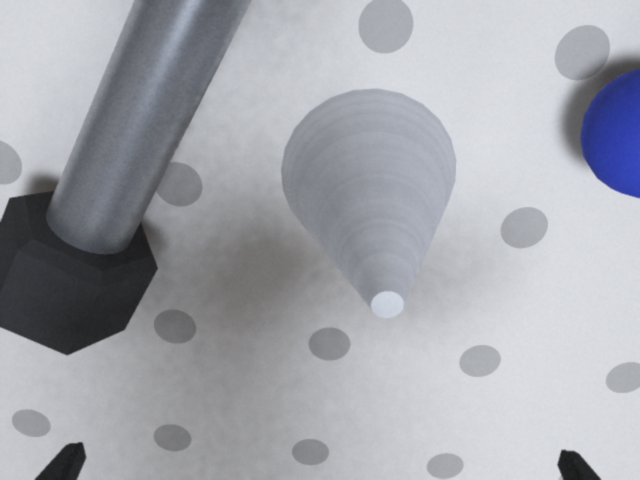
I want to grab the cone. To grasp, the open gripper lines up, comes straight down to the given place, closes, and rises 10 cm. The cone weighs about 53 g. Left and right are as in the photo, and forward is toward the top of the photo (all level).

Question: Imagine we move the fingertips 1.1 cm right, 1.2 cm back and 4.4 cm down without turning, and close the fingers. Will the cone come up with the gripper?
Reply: No

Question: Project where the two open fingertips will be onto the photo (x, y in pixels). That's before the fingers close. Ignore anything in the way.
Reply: [192, 355] and [539, 360]

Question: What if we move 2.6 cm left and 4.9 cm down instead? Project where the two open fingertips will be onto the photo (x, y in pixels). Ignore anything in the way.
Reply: [52, 306] and [401, 310]

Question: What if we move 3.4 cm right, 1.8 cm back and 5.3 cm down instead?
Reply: [278, 352] and [604, 356]

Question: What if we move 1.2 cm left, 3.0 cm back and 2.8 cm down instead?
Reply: [97, 446] and [454, 452]

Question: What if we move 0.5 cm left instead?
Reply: [59, 449] and [532, 456]
